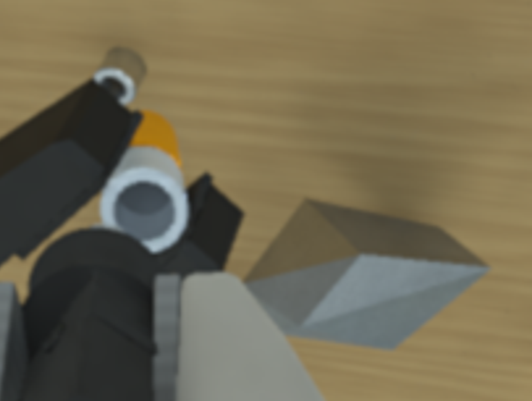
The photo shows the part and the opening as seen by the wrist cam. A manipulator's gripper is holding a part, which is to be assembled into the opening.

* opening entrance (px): [144, 211]
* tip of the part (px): [103, 253]
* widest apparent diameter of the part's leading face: 64 px
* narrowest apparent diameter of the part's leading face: 60 px
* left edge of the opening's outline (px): [113, 212]
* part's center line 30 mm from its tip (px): [92, 354]
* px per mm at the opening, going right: 8.2
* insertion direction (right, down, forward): [-0.16, -0.38, 0.91]
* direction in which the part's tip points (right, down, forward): [-0.15, -0.40, 0.91]
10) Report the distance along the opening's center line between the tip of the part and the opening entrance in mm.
Can't tell exactly when looking along the axis: roughly 10 to 27 mm. A look from the side would settle it.
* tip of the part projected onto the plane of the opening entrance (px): [109, 205]
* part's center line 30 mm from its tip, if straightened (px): [93, 348]
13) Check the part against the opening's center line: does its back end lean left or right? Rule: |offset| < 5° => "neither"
neither
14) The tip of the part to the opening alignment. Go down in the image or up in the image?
down
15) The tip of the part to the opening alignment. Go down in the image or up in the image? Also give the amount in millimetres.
down, 1.0 mm
